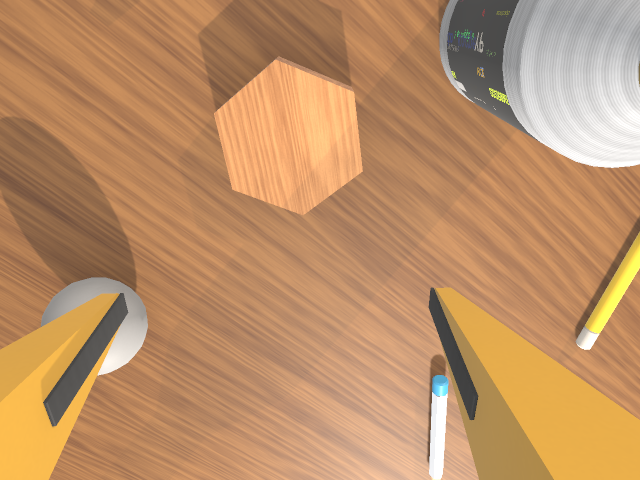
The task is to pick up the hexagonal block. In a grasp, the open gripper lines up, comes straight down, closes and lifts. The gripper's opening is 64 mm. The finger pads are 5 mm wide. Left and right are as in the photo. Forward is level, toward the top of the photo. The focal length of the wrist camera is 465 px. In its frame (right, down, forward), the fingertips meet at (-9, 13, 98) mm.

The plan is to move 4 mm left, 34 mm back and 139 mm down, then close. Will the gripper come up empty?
Yes
